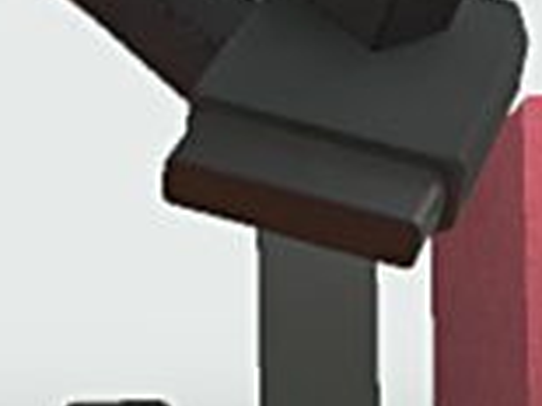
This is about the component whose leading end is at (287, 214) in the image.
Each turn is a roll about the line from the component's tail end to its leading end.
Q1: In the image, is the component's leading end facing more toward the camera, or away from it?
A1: Toward
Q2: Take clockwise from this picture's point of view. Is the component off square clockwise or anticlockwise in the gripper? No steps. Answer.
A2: Anticlockwise
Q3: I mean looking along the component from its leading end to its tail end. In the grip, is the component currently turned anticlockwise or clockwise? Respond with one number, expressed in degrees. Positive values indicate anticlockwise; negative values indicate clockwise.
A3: 12
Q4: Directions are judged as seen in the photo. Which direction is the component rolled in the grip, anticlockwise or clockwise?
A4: Anticlockwise
